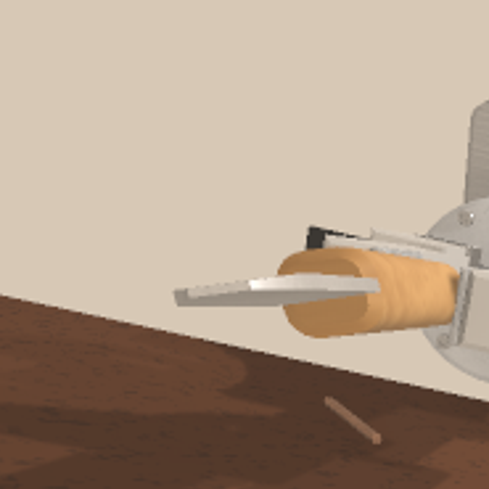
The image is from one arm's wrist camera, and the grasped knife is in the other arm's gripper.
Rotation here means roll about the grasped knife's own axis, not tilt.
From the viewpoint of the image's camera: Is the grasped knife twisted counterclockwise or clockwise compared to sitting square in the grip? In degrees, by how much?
Counterclockwise, 22°
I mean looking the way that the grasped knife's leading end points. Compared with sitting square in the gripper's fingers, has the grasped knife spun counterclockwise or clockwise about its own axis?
Clockwise
